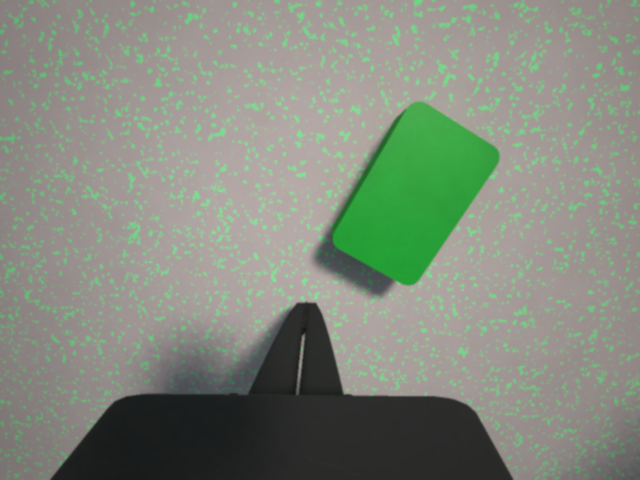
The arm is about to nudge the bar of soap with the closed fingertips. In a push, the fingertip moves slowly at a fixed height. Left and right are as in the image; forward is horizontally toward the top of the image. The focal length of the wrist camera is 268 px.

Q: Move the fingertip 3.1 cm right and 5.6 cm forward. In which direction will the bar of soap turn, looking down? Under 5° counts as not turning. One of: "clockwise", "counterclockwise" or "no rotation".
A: clockwise
